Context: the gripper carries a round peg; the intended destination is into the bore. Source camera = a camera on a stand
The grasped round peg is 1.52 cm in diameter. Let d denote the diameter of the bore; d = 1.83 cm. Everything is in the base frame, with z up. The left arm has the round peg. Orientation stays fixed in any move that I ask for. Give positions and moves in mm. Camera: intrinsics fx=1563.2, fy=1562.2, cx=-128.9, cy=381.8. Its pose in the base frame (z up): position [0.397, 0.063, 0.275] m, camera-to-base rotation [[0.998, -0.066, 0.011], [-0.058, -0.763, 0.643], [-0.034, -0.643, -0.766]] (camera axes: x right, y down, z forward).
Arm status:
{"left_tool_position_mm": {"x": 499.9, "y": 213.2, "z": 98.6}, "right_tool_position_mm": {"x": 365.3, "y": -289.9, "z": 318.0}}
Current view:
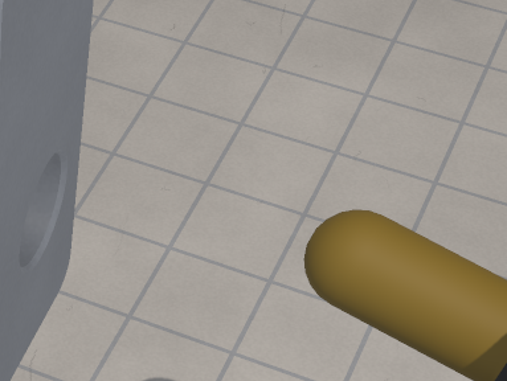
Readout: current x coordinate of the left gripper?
499.9
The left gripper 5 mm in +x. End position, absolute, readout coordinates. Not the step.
{"x": 504.9, "y": 213.2, "z": 98.6}
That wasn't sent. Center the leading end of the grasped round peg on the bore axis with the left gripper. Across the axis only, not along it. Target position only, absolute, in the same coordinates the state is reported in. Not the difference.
{"x": 494.8, "y": 204.0, "z": 98.0}
